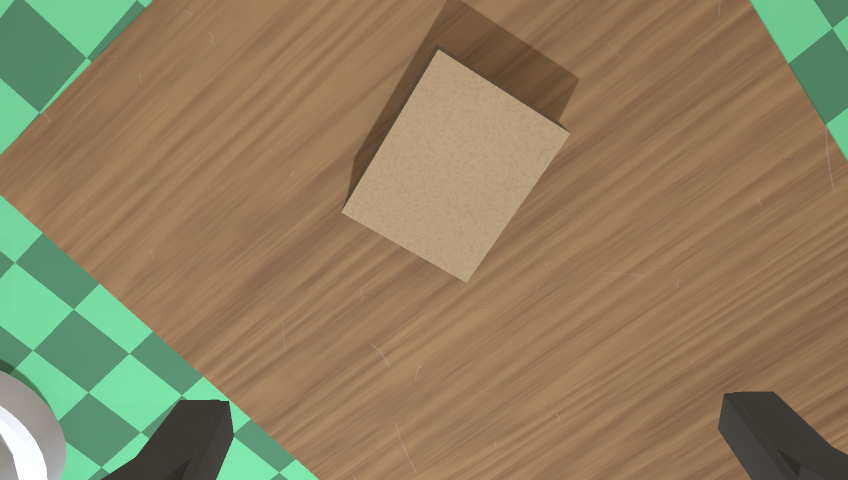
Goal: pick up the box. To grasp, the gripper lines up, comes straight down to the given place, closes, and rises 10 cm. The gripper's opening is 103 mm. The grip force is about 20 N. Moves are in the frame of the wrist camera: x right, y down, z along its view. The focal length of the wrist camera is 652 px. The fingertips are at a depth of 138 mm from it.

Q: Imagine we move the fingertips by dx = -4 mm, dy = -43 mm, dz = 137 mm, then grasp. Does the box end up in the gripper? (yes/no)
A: no

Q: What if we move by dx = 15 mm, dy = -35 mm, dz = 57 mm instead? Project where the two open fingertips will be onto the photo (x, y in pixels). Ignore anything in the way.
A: [338, 247] and [682, 242]

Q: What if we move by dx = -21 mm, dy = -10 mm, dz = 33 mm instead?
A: [187, 347] and [581, 341]
